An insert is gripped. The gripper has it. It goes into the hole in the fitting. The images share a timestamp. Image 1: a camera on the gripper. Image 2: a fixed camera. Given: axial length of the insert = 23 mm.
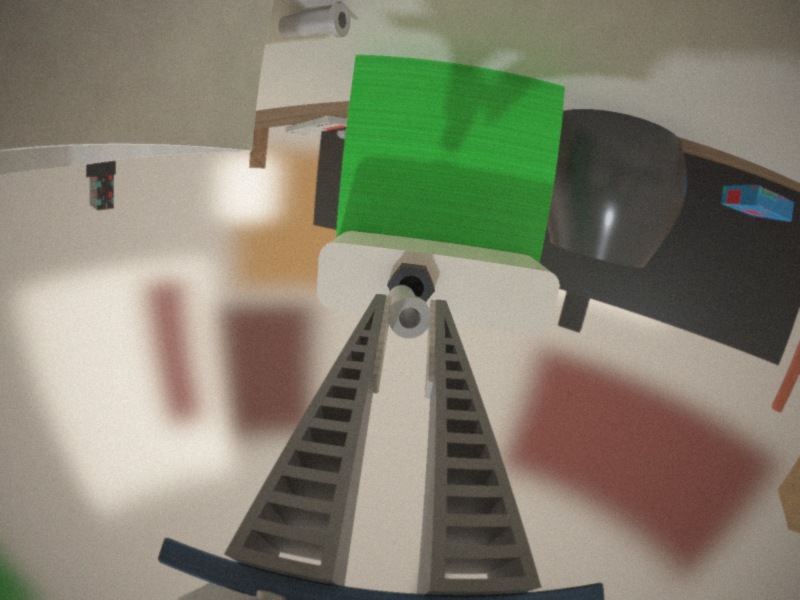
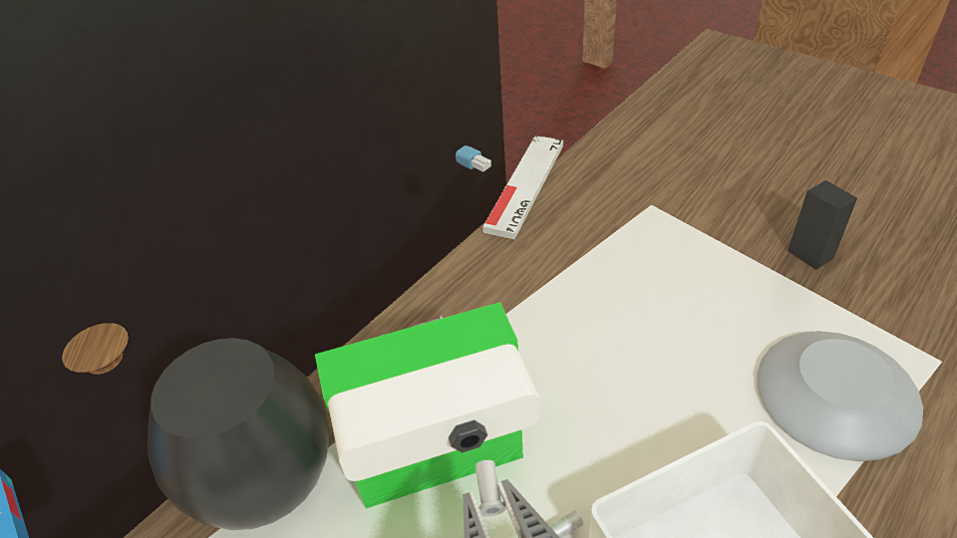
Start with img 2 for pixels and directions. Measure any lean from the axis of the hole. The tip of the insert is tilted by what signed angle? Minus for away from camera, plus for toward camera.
+3.5°

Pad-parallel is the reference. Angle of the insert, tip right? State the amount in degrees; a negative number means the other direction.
9.5

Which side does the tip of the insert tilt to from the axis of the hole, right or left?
Right

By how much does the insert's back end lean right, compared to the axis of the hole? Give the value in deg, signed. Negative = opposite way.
-9.9
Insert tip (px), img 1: (401, 298)
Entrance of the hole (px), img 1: (411, 288)
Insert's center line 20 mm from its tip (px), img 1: (408, 315)
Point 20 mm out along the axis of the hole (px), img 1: (409, 304)
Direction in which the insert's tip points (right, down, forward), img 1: [-0.10, -0.28, 0.96]
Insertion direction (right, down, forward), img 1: [0.07, -0.33, 0.94]
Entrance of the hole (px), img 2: (469, 441)
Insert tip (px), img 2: (484, 464)
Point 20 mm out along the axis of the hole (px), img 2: (482, 475)
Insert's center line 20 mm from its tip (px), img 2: (491, 504)
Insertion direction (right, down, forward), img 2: [-0.30, -0.66, 0.69]
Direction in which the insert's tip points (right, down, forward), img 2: [-0.15, -0.74, 0.65]
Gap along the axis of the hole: 14.7 mm
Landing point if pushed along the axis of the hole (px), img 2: (475, 439)
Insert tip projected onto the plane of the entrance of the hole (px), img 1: (403, 286)
